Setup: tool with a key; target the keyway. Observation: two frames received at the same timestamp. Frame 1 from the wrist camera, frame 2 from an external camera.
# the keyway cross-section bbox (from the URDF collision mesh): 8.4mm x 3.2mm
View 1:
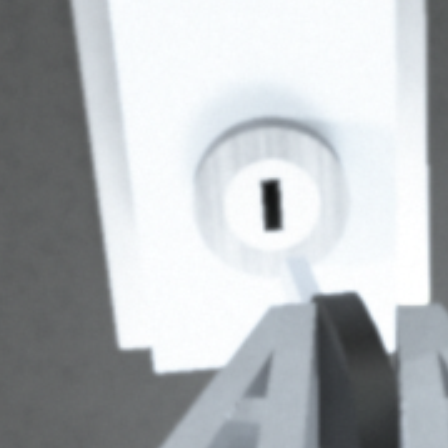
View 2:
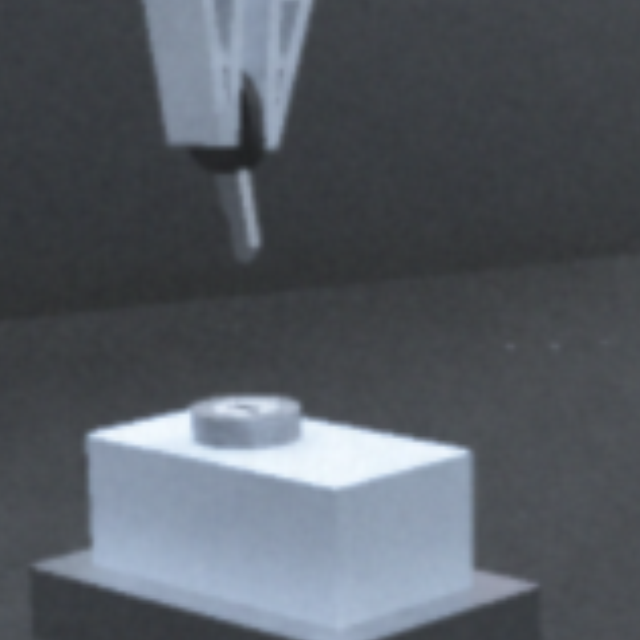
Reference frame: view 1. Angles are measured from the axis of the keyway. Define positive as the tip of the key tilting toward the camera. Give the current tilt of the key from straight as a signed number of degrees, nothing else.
4.2
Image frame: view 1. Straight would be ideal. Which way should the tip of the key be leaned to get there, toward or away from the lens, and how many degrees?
Away from the lens, 4.2°
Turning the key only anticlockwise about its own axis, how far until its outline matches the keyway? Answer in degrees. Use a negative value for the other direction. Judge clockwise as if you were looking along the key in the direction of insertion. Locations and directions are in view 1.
1.9
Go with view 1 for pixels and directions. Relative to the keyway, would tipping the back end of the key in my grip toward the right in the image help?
No
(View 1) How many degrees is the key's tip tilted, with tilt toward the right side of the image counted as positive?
-6.4°
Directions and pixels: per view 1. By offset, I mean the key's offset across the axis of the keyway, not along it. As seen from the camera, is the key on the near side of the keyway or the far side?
near
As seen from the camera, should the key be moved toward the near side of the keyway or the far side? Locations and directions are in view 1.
far
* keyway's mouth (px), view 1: (272, 205)
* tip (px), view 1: (291, 275)
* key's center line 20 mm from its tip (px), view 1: (327, 368)
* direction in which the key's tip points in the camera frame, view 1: [-0.23, -0.40, 0.88]
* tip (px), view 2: (245, 260)
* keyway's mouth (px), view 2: (245, 407)
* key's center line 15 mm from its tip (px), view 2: (233, 188)
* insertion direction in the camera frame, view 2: [0.03, 0.96, 0.27]
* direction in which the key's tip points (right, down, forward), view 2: [0.16, 0.94, 0.30]
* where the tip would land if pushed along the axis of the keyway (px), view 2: (249, 410)
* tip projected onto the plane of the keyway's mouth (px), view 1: (278, 189)
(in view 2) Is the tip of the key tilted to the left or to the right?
The tip is tilted to the right.
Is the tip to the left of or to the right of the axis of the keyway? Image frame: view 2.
right
